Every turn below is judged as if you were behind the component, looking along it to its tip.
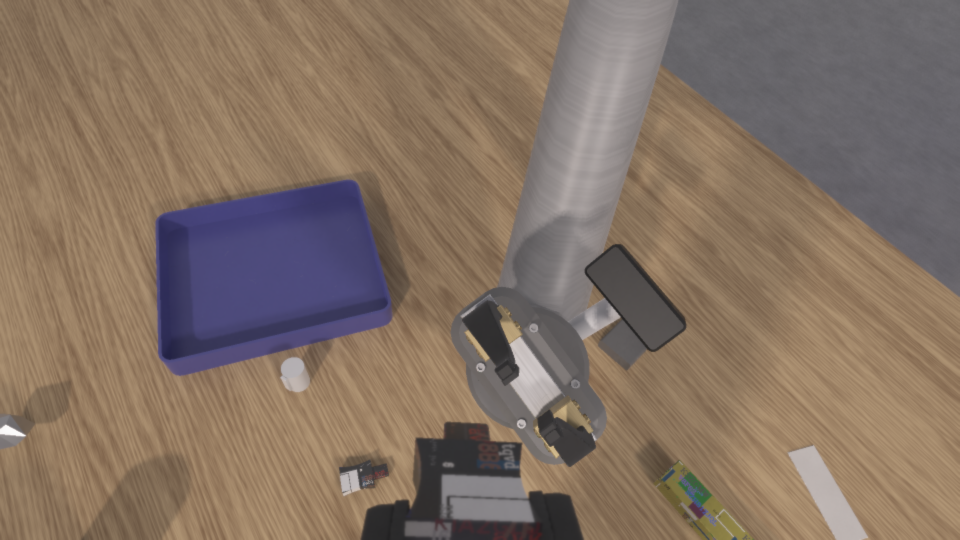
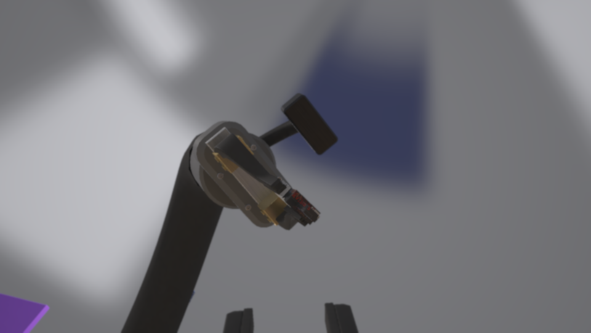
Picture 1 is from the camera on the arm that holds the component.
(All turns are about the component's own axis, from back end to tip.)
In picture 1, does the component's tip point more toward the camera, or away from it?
Away

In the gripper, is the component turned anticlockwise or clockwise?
Clockwise
